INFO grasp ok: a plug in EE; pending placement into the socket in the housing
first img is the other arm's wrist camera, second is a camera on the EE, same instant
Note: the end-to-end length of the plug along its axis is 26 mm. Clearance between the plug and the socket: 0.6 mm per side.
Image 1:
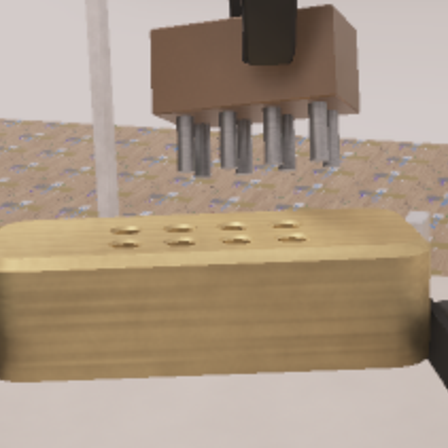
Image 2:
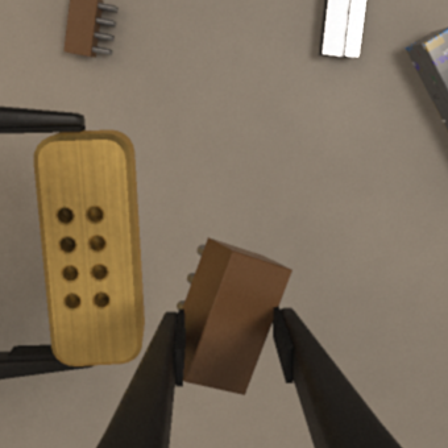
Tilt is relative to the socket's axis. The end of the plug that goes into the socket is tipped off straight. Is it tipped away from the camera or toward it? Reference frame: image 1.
toward

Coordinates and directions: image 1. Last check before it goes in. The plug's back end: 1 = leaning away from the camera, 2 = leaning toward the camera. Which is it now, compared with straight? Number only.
1

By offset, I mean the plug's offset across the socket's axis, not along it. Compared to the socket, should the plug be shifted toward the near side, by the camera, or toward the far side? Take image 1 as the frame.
Toward the near side, 31.8 mm.

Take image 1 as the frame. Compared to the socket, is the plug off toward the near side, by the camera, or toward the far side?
Toward the far side, 31.8 mm.

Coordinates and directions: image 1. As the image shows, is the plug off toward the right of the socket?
Yes

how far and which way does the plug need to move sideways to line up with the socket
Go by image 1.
8.4 mm left

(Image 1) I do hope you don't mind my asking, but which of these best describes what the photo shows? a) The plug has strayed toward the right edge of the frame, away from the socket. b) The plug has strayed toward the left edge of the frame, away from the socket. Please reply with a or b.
a
